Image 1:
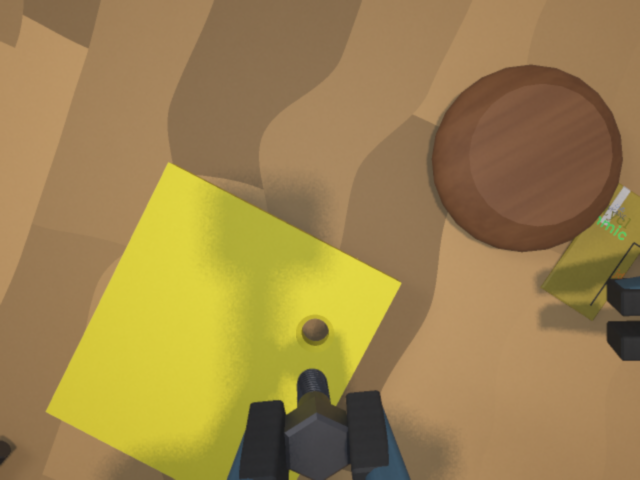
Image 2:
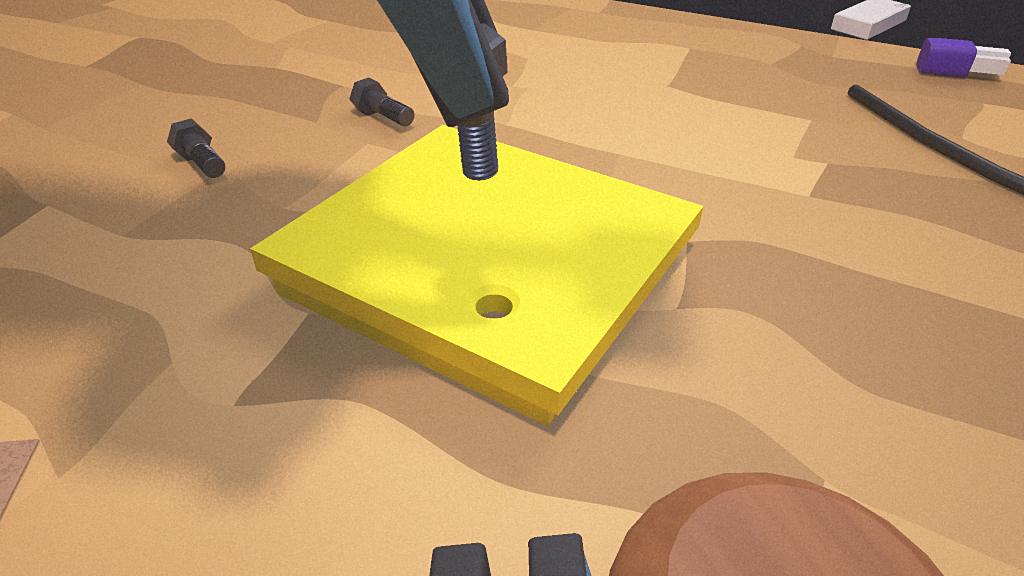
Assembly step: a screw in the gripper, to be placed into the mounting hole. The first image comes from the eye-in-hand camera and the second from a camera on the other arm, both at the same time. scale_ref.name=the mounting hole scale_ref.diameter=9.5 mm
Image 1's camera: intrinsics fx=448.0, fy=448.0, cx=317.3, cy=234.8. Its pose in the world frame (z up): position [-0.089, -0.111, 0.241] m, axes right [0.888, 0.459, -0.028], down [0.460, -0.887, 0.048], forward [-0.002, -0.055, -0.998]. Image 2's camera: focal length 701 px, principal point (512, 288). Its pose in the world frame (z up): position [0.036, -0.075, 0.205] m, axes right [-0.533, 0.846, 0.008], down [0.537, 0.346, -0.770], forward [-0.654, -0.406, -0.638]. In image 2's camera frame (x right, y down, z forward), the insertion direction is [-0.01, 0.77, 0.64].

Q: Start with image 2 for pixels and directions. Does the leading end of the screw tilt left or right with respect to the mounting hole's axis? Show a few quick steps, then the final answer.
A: Leading end at (480, 170)
10 mm back along its center line: (476, 130)
If it were straight, that would be at (479, 128)
The difference has a component of 3.2 px left
At about 4.85 px/mm, that's 3.2 / 4.85 = 0.7 mm
Its tail end leans asin(0.7 / 10) = 4° that way, so its leading end points right
=> right
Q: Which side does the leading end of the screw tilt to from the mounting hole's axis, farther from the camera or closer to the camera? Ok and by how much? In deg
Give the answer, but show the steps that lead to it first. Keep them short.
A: If it were straight, the screw would be seen about 60° from end-on
It's seen about 56° from end-on
Its tail end leans 60 - 56 = 4° closer to the camera, so its leading end points farther from the camera
=> farther, 4 degrees
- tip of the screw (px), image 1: (311, 382)
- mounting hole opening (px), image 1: (315, 333)
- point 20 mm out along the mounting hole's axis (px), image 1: (312, 351)
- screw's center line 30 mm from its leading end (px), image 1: (318, 450)
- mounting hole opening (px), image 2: (494, 300)
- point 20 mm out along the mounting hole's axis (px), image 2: (493, 235)
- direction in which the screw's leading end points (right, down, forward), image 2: [0.05, 0.72, 0.69]
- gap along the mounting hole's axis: 37.3 mm
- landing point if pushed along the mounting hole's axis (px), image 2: (483, 301)
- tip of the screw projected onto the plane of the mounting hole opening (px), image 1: (316, 341)
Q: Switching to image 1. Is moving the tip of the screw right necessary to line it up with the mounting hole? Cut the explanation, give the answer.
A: no
